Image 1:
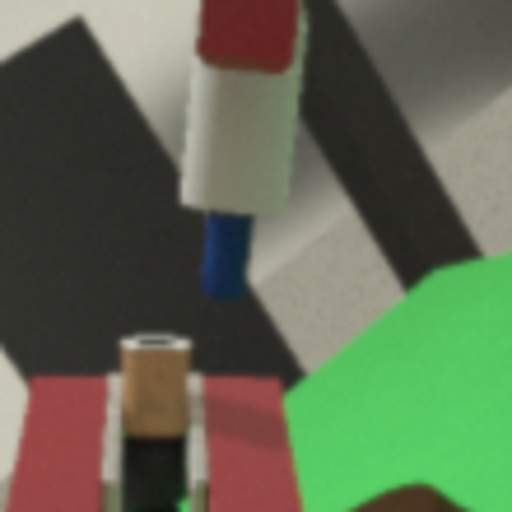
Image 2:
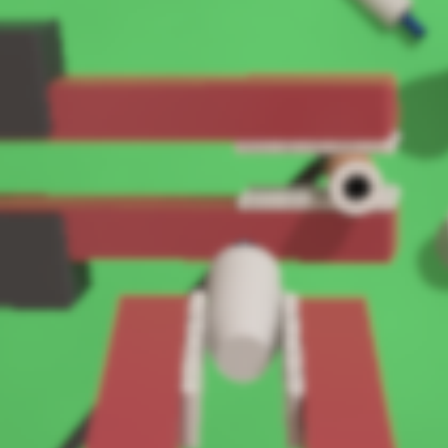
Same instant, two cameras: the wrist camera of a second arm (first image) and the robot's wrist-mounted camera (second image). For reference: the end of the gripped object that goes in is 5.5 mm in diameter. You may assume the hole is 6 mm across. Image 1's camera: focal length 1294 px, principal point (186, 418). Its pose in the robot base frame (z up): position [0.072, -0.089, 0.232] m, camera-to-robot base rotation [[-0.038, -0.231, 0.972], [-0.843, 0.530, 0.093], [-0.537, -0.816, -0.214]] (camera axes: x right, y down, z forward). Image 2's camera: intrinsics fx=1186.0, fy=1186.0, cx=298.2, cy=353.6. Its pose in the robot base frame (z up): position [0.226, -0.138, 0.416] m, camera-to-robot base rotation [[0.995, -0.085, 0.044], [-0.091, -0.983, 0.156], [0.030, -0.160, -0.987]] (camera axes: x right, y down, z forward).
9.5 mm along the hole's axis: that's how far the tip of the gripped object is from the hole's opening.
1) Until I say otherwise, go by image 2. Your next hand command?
Tilt the gripped object's tail end 3.4° right and 4.2° to the near side, pivoting on its tip. Shift the gripped object 22.9 mm right and 3.6 mm to the near side. Then slide it straight in.
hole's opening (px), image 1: (156, 343)
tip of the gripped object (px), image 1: (223, 298)
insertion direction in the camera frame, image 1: [-0.01, 0.97, 0.23]
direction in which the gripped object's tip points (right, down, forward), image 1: [-0.10, 0.96, 0.27]
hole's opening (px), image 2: (356, 187)
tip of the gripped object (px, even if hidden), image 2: (244, 253)
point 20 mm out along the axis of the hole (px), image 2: (371, 220)
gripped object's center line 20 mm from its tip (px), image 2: (243, 302)
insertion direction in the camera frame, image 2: [-0.07, -0.40, 0.91]
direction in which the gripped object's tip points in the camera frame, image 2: [-0.04, -0.48, 0.88]
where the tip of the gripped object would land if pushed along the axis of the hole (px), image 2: (242, 236)
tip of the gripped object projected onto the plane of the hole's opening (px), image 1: (221, 375)
